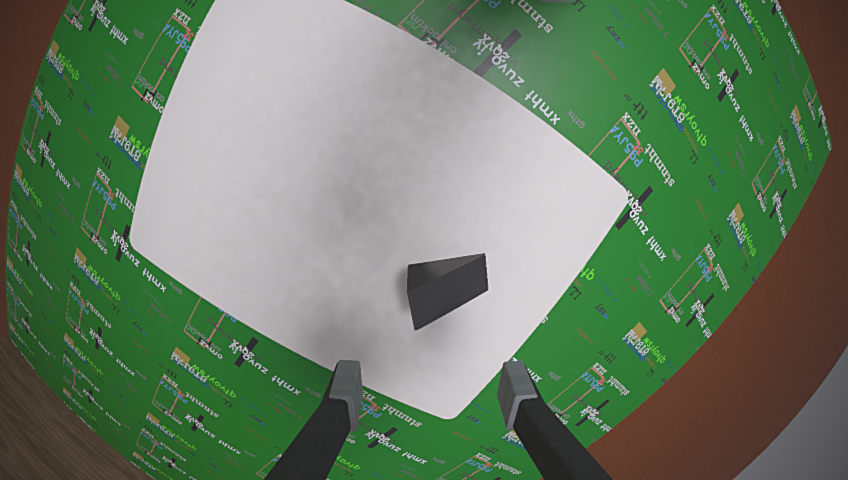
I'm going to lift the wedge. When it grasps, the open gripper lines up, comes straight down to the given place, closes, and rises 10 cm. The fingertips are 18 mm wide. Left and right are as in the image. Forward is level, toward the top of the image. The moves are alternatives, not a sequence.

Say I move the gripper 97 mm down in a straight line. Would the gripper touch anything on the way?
No.

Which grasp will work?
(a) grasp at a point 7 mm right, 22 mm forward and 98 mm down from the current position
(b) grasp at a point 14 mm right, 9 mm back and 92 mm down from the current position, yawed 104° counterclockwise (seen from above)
(b)

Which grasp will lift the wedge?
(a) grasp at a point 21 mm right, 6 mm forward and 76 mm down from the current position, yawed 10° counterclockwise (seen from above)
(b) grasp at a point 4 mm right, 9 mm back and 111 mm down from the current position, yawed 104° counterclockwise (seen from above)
(b)

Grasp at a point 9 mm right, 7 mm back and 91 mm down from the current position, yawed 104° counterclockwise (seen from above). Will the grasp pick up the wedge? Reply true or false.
true

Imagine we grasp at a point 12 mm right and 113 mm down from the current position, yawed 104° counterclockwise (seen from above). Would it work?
Yes.

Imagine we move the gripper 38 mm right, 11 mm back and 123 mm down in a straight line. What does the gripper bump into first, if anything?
The wedge

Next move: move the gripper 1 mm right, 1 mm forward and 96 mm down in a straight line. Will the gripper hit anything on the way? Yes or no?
No
